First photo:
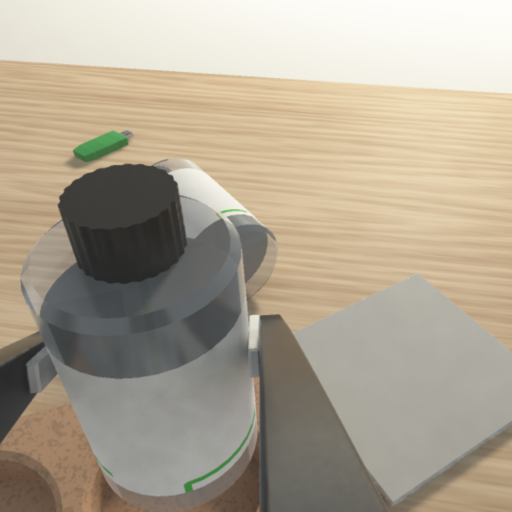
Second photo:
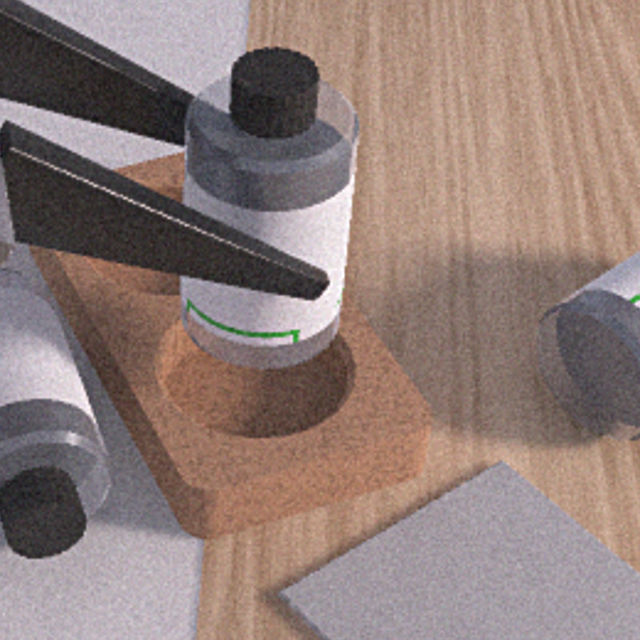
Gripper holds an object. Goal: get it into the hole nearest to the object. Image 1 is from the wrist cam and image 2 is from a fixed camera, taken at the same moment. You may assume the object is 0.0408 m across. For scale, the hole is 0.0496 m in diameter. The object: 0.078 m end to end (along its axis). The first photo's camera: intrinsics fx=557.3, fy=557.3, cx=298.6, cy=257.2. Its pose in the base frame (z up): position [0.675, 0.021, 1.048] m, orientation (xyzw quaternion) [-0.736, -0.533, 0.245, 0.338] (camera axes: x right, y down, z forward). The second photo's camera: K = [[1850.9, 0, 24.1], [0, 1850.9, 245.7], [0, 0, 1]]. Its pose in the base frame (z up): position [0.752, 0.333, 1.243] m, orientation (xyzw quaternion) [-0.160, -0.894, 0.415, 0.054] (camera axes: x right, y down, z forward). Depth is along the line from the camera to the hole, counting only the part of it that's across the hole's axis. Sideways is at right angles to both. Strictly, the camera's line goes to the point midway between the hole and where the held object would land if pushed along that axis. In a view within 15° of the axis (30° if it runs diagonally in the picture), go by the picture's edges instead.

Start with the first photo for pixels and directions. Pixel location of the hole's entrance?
[178, 476]
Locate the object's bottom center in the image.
[180, 439]
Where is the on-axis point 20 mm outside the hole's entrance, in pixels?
[167, 439]
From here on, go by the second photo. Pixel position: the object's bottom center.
[259, 319]
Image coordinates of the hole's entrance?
[254, 365]
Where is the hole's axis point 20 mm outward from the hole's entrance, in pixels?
[258, 310]
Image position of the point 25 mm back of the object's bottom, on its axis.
[264, 246]
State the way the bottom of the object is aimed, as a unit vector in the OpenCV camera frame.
[0.03, 0.76, 0.65]
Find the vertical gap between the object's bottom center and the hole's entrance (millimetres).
20.1
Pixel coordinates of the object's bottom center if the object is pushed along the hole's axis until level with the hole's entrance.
[255, 374]
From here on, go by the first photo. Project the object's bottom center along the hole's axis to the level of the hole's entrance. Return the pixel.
[190, 477]
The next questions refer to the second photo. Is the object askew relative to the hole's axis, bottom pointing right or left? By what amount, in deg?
0°
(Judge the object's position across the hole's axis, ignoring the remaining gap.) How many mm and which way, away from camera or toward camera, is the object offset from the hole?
3.4 mm toward the camera.
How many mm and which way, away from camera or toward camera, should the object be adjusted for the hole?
3.4 mm away from the camera.
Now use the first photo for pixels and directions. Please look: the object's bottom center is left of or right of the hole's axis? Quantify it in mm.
3.2 mm right
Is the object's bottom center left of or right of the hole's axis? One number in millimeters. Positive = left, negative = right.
-3.2
